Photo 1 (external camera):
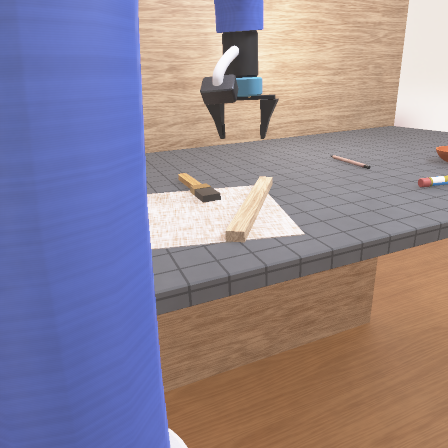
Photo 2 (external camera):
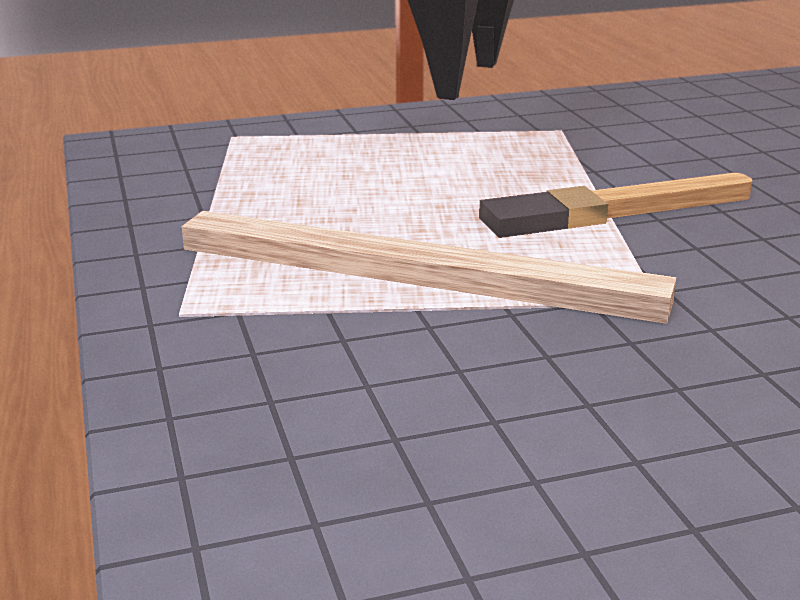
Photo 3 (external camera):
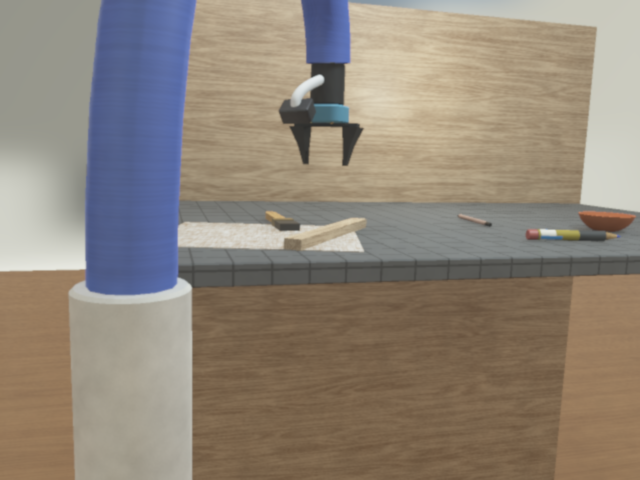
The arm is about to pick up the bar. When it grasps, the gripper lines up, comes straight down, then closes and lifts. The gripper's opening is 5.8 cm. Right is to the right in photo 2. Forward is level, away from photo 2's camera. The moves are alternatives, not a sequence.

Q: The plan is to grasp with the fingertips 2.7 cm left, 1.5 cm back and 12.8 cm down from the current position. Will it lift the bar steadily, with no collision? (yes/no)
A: no

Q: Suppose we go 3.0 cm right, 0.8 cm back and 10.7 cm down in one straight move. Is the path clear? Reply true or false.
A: false

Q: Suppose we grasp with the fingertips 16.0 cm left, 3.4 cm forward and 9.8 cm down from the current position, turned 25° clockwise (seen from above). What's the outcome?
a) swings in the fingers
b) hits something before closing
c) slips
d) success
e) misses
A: c
